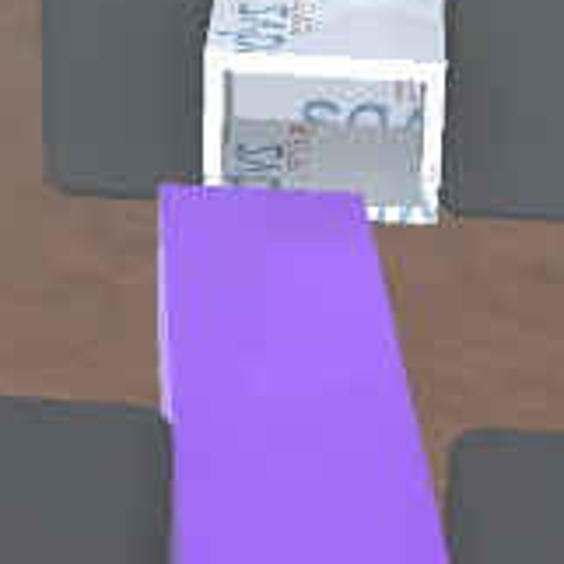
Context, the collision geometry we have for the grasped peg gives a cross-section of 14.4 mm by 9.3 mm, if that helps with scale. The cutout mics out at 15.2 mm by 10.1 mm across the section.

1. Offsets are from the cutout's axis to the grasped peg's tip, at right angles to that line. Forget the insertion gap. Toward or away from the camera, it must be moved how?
Toward the camera
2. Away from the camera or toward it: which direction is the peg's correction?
Toward the camera.
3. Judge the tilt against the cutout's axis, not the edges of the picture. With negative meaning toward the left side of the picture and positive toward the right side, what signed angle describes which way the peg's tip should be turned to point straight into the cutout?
+5°
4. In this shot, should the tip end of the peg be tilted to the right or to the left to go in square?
It should be tilted to the right.
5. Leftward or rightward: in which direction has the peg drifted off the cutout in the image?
Leftward
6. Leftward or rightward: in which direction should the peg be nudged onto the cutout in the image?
Rightward
